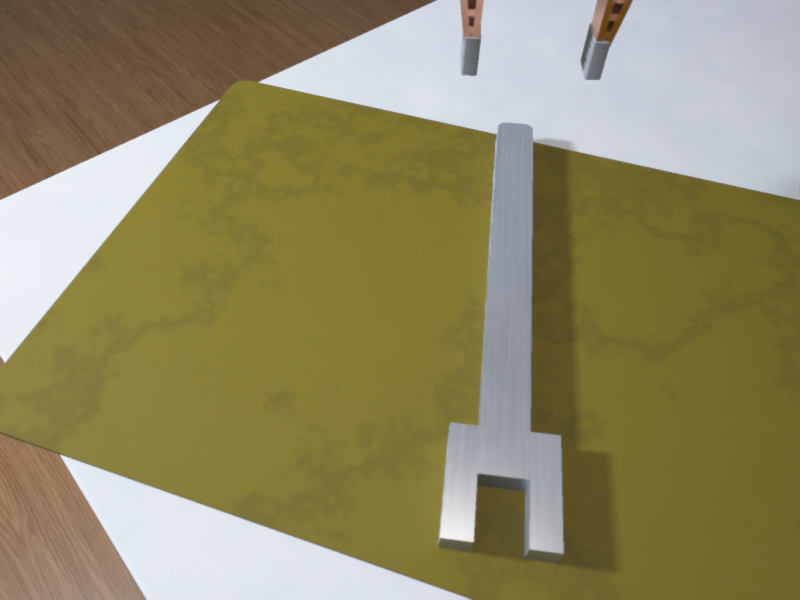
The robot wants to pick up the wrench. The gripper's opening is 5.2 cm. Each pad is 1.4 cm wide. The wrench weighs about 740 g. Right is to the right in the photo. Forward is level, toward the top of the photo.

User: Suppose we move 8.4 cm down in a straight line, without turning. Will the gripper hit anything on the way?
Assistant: No
